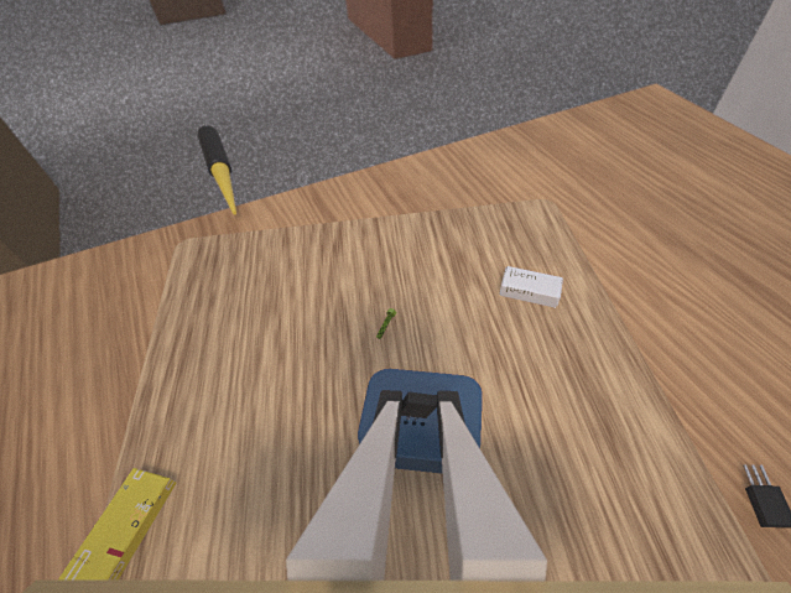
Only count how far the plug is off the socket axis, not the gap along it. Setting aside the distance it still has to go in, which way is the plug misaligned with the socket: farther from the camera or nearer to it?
Farther
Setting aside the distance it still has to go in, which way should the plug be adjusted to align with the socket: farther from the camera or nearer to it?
Nearer
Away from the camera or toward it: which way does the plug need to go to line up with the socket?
toward
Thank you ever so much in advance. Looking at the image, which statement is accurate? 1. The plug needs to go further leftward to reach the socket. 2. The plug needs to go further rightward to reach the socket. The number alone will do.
2
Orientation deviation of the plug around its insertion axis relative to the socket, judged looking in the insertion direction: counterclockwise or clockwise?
counterclockwise
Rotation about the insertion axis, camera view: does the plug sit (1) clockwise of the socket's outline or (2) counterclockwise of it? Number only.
2
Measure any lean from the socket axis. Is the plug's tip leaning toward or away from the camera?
It's leaning away from the camera.
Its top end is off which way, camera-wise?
Toward the camera.
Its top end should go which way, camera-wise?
Away from the camera.
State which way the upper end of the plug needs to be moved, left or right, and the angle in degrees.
Left, 16 degrees
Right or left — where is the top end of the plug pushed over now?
It is pushed over to the right.
